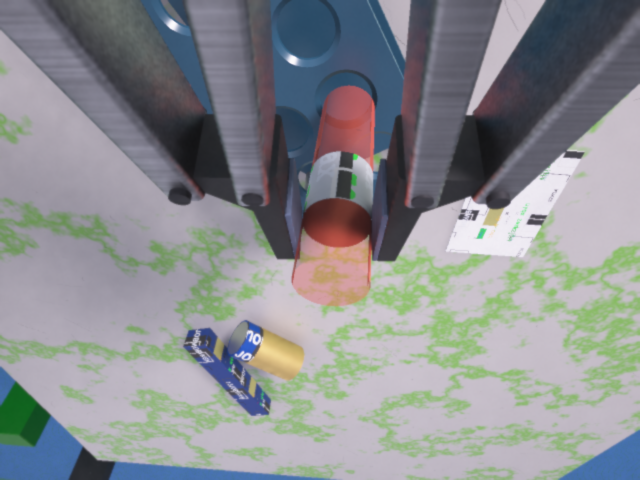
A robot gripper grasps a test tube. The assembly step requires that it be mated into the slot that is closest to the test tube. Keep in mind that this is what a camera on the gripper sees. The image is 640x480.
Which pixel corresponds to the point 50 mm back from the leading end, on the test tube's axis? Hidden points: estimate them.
(340, 188)

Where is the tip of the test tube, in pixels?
(348, 108)

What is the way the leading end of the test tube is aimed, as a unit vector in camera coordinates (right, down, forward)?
[0.10, -0.73, 0.67]

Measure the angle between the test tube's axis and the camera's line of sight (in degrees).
30°

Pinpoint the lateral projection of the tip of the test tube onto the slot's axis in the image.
(345, 103)

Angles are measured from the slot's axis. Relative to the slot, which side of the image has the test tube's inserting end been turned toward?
Right

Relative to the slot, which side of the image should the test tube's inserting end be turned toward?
Left

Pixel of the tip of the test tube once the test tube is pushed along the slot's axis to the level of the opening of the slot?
(348, 106)

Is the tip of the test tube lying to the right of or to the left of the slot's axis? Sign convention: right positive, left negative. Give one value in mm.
1

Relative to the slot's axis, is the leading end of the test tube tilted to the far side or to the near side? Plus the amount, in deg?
Near side, 2°

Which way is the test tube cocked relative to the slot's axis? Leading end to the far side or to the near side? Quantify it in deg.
Near side, 2°

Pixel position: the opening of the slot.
(345, 100)

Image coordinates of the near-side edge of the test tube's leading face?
(349, 87)

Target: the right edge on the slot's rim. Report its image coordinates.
(372, 101)

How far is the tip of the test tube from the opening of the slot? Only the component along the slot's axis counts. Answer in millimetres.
2 mm

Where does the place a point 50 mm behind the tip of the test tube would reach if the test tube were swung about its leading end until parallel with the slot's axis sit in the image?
(347, 184)

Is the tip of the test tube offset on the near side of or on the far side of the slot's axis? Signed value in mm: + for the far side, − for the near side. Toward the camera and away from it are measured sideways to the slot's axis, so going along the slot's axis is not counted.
2

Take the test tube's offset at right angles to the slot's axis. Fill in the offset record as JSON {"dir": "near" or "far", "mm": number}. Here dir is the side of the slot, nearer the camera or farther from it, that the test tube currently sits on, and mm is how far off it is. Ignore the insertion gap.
{"dir": "far", "mm": 2}
